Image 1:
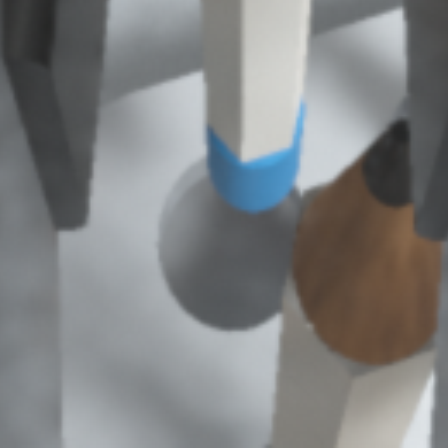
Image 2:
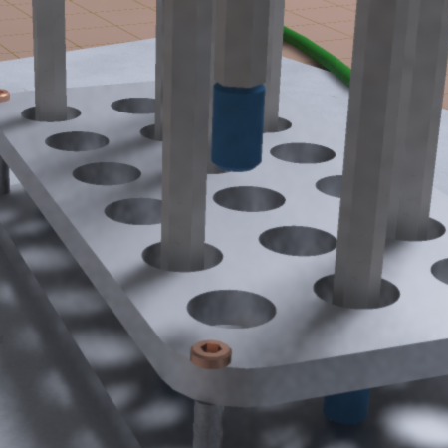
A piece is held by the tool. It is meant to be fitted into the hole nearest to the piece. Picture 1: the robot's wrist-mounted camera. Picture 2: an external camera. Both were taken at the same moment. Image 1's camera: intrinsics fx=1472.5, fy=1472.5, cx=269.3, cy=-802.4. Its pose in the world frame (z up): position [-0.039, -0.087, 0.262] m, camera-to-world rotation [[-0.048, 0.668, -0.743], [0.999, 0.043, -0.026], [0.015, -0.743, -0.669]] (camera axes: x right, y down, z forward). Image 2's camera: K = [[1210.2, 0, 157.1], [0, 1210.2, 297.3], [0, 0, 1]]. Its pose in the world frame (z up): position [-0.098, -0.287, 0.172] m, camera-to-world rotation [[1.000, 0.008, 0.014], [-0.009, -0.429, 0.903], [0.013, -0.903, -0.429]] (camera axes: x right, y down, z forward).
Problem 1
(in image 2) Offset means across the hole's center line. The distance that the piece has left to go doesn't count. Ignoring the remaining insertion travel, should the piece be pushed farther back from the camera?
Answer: No.

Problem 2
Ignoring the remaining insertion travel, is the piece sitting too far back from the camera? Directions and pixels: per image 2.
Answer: Yes.

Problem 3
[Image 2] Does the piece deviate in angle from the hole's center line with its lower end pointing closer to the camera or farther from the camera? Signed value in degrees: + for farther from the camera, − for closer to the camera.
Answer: 0.0

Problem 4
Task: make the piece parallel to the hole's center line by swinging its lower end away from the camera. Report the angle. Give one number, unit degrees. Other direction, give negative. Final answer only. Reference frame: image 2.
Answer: 0.0

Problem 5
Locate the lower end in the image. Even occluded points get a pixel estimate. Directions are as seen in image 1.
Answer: [253, 159]

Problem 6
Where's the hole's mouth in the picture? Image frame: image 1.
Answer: [234, 236]

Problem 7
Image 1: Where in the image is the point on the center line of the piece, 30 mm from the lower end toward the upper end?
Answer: [256, 44]

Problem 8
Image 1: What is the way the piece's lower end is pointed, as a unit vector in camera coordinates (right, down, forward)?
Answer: [-0.01, 0.74, 0.67]

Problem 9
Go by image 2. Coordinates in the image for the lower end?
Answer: [236, 165]

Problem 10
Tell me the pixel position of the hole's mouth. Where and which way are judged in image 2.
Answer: [231, 308]

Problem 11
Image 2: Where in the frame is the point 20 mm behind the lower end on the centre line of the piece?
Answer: [240, 51]

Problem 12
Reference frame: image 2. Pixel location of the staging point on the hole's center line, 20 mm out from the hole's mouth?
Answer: [236, 205]

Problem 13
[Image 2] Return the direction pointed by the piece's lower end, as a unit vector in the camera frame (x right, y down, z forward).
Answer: [-0.01, 0.90, 0.43]

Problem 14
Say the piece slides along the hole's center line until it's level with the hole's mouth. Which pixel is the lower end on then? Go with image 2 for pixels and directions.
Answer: [230, 304]

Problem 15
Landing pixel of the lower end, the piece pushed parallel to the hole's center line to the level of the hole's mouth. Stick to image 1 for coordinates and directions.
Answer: [251, 236]

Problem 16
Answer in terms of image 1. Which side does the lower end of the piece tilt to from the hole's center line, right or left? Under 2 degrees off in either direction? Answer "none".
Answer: none
